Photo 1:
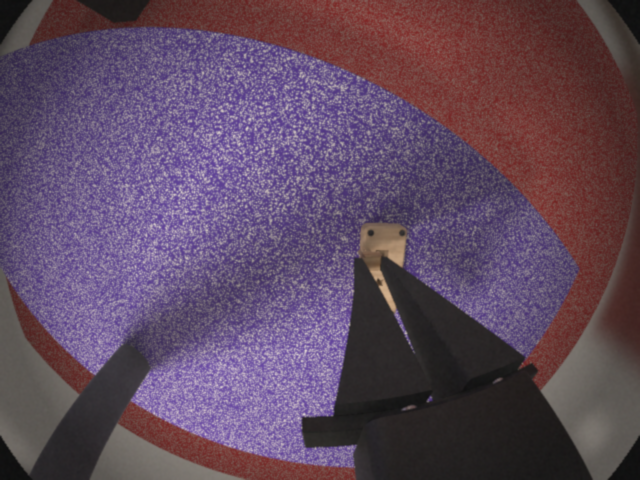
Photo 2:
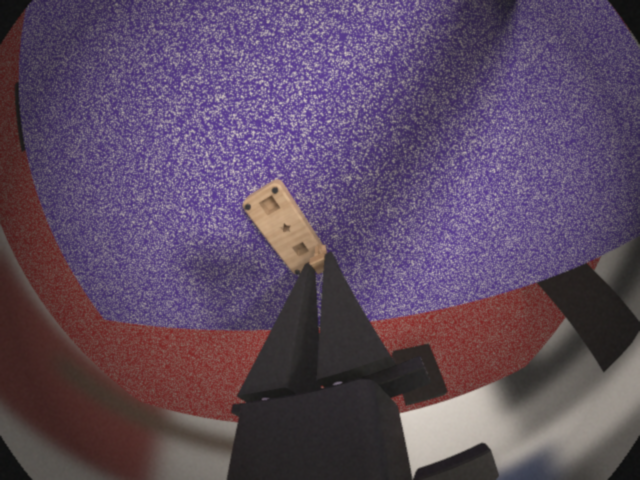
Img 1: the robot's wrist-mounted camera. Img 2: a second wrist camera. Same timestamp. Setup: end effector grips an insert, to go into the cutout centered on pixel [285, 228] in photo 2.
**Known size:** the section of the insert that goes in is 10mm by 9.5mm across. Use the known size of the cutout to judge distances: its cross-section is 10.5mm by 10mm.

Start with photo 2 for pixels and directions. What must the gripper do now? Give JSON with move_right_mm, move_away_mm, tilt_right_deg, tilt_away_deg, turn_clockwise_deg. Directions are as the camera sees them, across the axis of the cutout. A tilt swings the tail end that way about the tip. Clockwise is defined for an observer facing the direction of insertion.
{"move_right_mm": -32.2, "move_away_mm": -17.3, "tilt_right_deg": 3, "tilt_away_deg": -1, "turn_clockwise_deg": 1}
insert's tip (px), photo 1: (362, 251)
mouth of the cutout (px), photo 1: (378, 282)
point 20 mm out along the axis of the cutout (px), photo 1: (385, 293)
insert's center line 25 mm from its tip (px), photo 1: (371, 262)
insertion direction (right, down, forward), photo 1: [-0.03, -0.27, 0.96]
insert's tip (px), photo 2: (320, 247)
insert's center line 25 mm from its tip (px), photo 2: (320, 264)
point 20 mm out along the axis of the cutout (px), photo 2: (283, 239)
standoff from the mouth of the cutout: 3 mm
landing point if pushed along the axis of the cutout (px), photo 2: (320, 245)
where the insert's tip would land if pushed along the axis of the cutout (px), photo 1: (362, 250)
